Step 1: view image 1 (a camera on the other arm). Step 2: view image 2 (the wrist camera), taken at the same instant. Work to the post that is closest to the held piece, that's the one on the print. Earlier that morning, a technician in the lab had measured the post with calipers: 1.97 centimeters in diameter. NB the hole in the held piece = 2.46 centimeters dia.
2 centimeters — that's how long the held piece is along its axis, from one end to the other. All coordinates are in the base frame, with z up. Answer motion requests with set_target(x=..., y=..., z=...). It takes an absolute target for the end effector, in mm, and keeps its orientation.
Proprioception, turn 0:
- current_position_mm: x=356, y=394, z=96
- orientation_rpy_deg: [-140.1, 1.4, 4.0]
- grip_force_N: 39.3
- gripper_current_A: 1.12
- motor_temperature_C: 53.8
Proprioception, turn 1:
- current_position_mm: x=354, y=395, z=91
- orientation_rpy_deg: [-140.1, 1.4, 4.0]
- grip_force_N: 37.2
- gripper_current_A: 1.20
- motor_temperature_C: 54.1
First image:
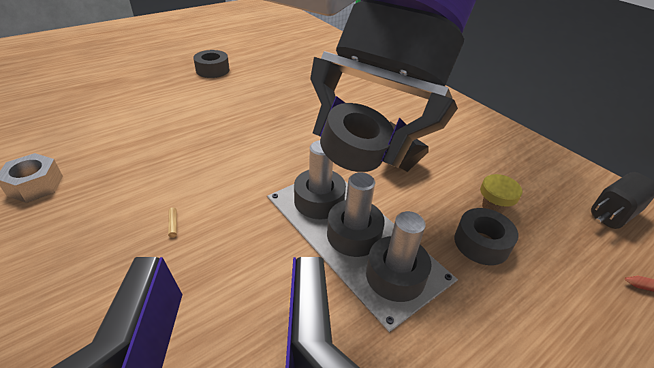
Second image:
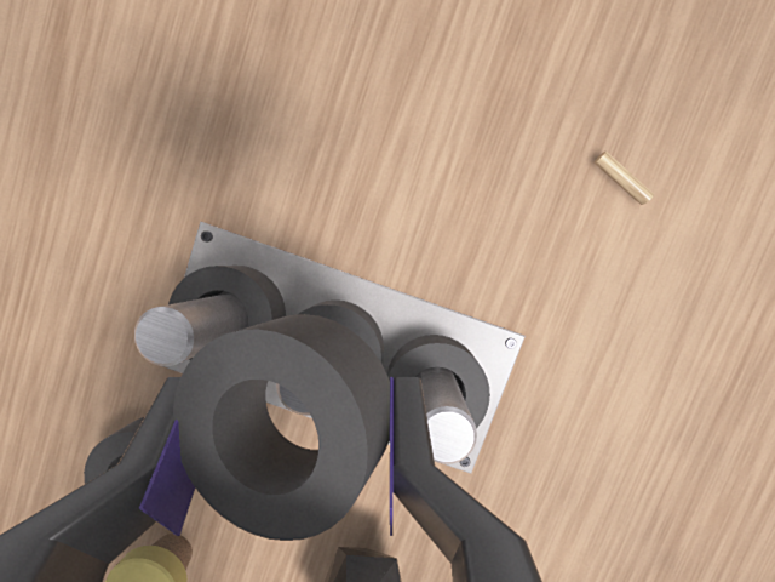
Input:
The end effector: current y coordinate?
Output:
395 mm
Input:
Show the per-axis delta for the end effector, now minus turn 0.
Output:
x=-2, y=1, z=-5
